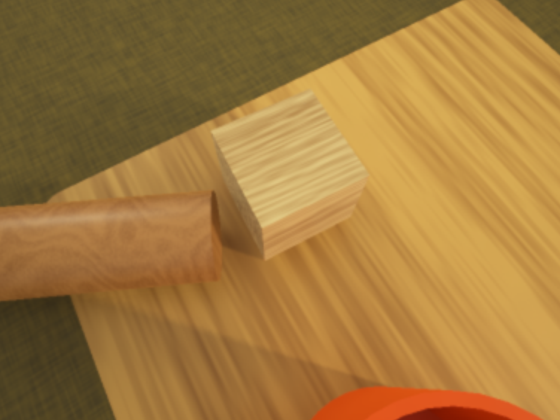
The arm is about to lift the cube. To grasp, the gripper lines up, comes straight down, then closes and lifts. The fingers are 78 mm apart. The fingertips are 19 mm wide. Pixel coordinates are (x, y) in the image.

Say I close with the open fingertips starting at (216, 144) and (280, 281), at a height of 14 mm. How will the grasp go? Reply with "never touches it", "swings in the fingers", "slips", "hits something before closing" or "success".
success
